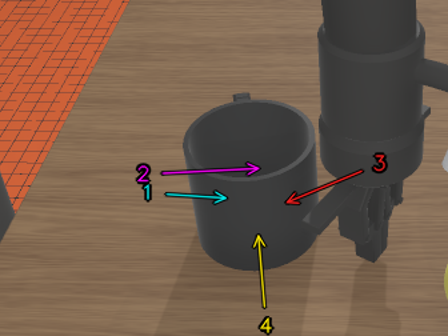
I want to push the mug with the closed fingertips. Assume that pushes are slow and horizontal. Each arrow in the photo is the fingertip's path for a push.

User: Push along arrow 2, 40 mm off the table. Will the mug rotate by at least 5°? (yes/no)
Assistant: yes
